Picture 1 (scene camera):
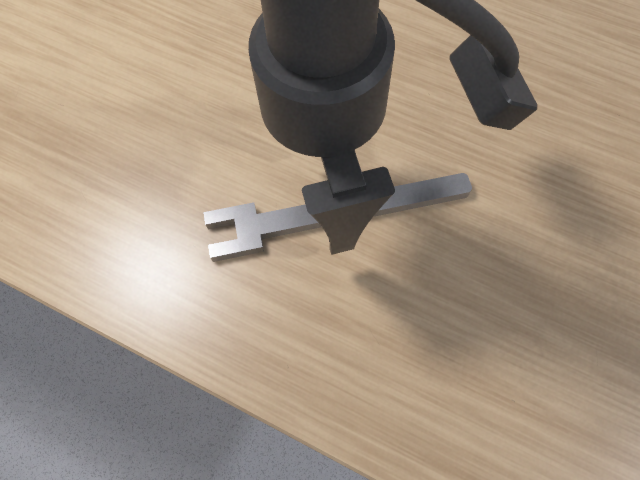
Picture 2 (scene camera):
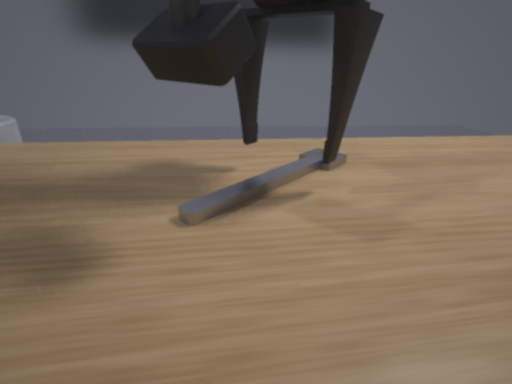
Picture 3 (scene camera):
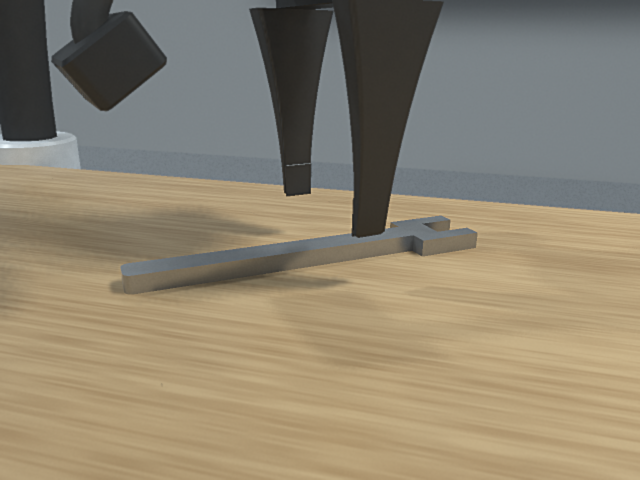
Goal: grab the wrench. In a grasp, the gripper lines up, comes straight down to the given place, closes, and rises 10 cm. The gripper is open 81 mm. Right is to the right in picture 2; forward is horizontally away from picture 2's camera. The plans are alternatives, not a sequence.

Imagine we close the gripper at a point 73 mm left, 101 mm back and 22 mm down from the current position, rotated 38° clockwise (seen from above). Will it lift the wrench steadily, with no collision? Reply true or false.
false

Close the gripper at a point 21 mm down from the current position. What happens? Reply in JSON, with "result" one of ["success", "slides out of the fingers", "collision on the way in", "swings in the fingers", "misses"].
{"result": "success"}

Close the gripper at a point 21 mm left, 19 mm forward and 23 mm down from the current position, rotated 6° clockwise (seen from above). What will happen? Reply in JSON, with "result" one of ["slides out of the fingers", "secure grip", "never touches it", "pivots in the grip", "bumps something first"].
{"result": "secure grip"}

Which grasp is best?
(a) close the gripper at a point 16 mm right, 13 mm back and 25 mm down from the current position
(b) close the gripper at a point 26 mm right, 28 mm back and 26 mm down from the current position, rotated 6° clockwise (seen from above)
(a)

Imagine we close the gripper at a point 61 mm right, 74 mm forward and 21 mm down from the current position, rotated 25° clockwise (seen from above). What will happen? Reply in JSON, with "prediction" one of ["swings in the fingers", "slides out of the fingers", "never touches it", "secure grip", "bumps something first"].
{"prediction": "swings in the fingers"}

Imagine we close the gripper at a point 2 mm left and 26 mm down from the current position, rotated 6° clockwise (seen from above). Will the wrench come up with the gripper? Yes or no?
Yes

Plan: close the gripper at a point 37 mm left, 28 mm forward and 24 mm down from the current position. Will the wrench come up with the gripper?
No.
